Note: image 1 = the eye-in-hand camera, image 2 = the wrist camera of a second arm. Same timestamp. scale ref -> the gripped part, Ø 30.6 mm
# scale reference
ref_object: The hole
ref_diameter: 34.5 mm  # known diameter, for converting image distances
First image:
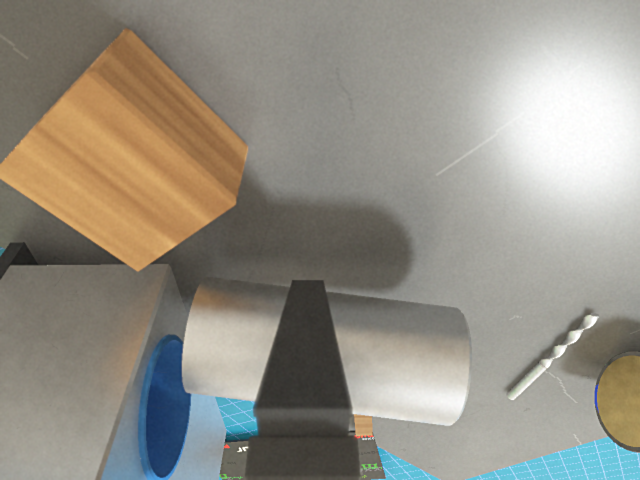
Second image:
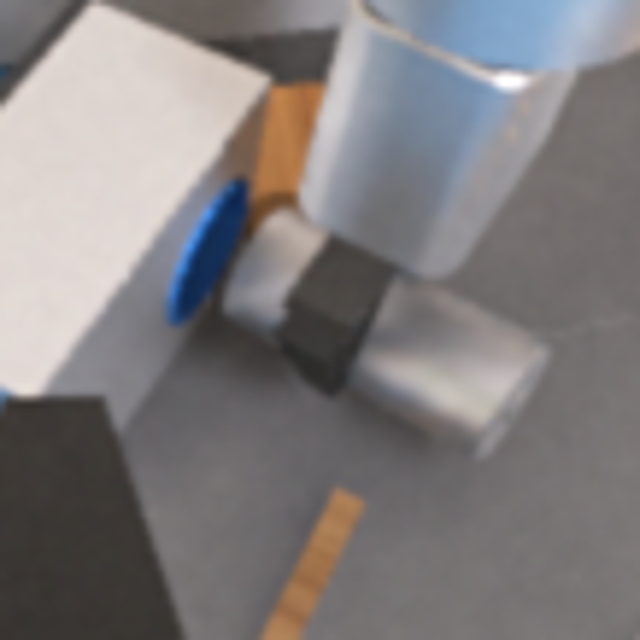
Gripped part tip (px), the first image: [199, 333]
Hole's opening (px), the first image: [171, 406]
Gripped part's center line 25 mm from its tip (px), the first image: [292, 345]
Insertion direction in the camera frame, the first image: [-1.00, 0.01, 0.04]
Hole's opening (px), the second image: [211, 253]
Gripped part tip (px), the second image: [260, 264]
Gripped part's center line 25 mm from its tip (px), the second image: [349, 313]
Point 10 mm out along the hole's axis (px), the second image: [250, 272]
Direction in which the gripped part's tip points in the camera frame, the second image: [-0.78, -0.50, 0.37]
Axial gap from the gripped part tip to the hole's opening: 7.6 mm
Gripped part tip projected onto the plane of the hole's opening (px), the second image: [233, 251]
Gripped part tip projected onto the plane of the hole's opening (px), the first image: [171, 333]
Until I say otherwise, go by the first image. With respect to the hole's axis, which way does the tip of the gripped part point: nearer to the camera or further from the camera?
Nearer
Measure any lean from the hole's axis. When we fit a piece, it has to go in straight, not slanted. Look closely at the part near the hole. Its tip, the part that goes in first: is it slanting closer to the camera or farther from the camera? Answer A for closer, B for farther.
A
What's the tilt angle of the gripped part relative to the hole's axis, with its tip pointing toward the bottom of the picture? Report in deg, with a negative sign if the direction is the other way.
-7
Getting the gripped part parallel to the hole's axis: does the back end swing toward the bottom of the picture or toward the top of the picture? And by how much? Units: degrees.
7° up
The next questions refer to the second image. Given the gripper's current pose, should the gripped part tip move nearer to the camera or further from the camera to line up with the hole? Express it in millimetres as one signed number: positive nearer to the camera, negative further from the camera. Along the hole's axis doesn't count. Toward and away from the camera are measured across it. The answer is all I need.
18.9
